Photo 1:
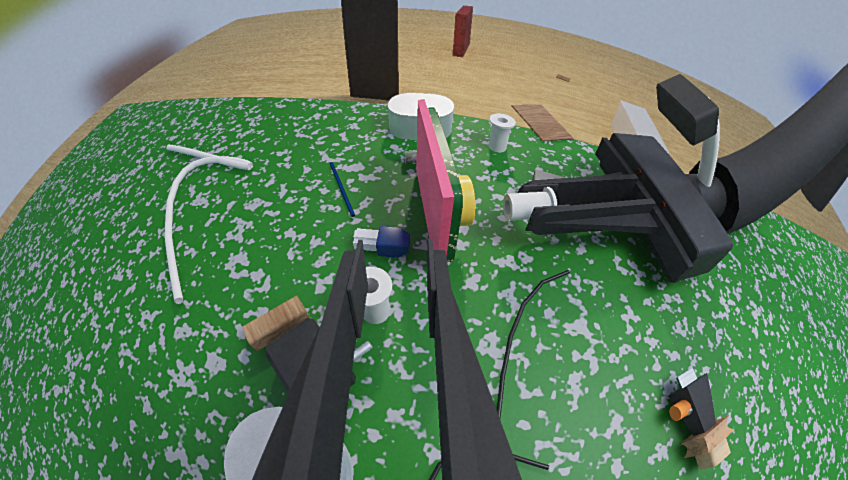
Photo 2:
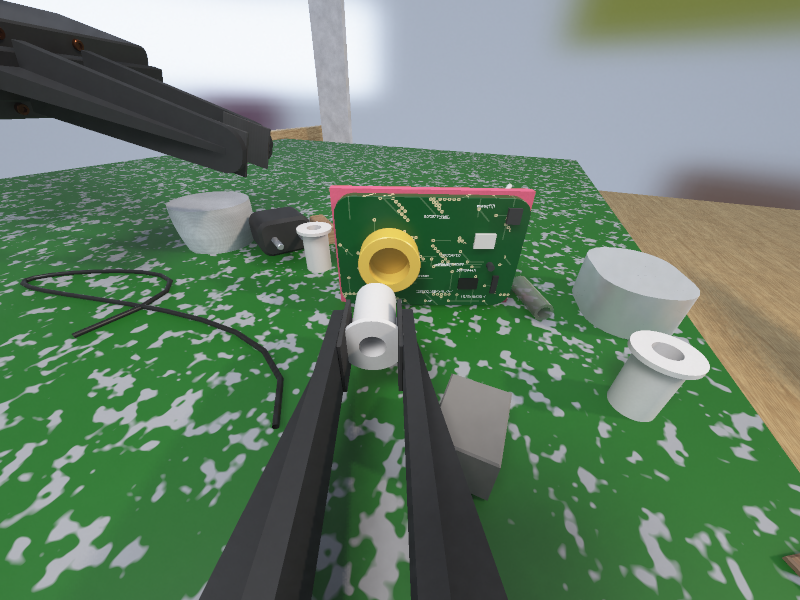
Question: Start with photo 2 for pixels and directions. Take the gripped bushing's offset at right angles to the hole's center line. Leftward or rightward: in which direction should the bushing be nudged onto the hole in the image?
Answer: Rightward
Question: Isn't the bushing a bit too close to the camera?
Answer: No
